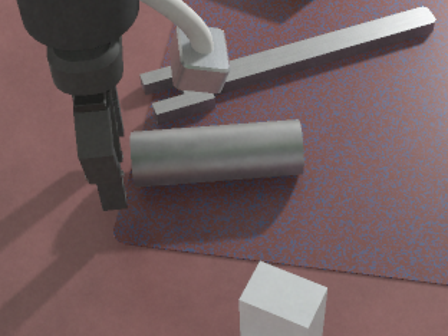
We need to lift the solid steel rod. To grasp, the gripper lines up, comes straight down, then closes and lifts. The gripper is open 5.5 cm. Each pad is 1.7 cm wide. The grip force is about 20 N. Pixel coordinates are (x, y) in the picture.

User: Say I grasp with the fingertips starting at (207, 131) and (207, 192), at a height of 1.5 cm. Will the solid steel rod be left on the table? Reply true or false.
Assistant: false
